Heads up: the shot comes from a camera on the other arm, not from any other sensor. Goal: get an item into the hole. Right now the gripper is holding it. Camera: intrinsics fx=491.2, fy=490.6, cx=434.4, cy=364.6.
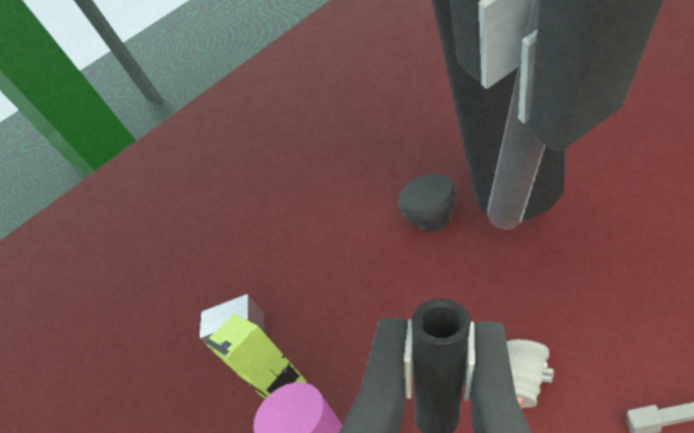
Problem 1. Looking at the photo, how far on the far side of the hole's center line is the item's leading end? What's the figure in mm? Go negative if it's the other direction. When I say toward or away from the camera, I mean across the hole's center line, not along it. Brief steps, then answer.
Tip at [504, 216], hole at [441, 319]
Gap along the axis ≈ 17.7 mm
Pushed straight in, it lands at [496, 264]
Its miss has a component of 60.7 px to the far side
Scale that way ≈ 2.55 px/mm
Offset = 60.7 / 2.55 = 23.8 mm
=> +23.8
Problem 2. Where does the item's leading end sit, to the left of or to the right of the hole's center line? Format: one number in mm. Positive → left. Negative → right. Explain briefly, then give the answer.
Tip at [504, 216], hole at [441, 319]
Gap along the axis ≈ 17.7 mm
Pushed straight in, it lands at [496, 264]
Its miss has a component of 49.1 px right
Scale that way ≈ 3.46 px/mm
Offset = 49.1 / 3.46 = 14.2 mm
=> -14.2
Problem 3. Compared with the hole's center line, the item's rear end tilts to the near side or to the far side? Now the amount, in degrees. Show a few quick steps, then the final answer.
Tip at [504, 216]
20 mm back along its center line: [519, 158]
If it were straight, that would be at [515, 148]
The difference has a component of 8.6 px to the near side
At about 2.44 px/mm, that's 8.6 / 2.44 = 3.5 mm
Its rear end leans asin(3.5 / 20) = 10° that way, so its tip points to the far side
=> near side, 10°
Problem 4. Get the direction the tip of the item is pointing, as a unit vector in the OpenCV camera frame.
[-0.05, 0.40, 0.91]
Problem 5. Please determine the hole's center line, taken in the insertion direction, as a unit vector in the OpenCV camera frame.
[-0.01, 0.56, 0.83]
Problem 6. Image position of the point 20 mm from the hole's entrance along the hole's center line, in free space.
[443, 267]
